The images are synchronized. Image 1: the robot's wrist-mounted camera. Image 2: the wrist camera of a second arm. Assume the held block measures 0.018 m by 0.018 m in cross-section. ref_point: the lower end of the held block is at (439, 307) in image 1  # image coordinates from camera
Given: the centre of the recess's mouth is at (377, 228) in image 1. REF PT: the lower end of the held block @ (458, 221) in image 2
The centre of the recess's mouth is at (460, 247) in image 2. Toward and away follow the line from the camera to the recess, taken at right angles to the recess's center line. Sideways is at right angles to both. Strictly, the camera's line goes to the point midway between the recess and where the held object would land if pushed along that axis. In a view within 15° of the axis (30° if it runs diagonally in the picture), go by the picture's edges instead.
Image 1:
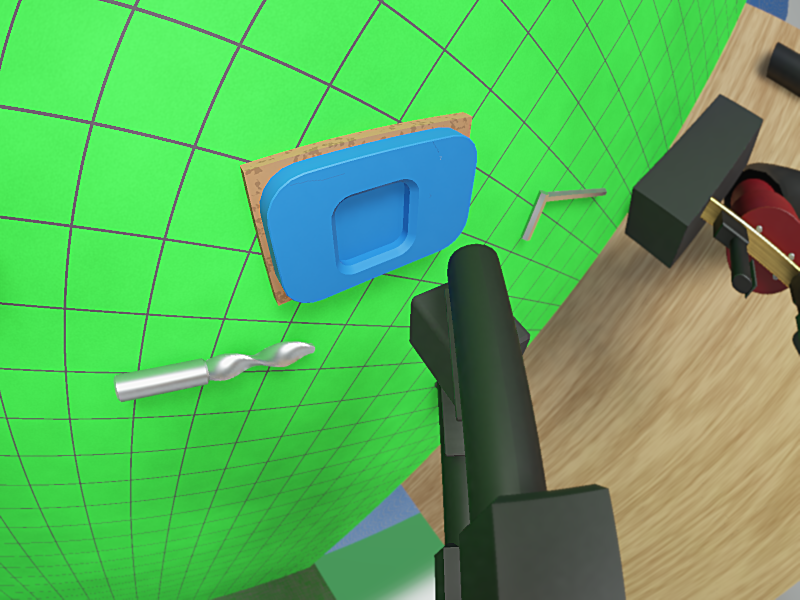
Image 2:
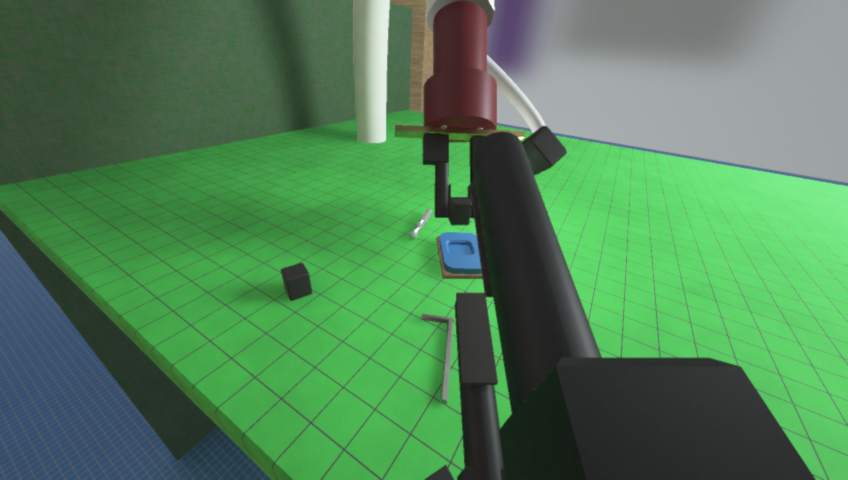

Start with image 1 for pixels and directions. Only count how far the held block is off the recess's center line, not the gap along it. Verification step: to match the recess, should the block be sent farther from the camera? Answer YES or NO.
NO

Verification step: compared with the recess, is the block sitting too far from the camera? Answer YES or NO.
YES

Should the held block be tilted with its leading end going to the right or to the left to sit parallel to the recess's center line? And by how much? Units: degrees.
Left, 3°

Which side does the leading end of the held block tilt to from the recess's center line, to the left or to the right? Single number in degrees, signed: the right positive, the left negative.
+3

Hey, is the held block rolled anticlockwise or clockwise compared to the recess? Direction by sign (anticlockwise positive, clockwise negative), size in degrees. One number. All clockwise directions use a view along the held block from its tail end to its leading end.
+2
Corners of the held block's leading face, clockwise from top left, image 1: (412, 297), (470, 272), (462, 315), (410, 339)
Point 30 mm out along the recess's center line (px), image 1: (441, 294)
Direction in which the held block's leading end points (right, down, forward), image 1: [-0.49, -0.66, 0.58]
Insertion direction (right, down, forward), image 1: [-0.54, -0.63, 0.56]
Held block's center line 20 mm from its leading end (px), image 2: (460, 202)
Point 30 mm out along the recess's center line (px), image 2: (463, 221)
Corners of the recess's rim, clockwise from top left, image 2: (447, 240), (469, 241), (473, 253), (449, 253)
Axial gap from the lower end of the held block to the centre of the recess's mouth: 29.6 mm
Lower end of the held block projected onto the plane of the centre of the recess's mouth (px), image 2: (455, 247)
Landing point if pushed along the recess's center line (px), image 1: (378, 242)
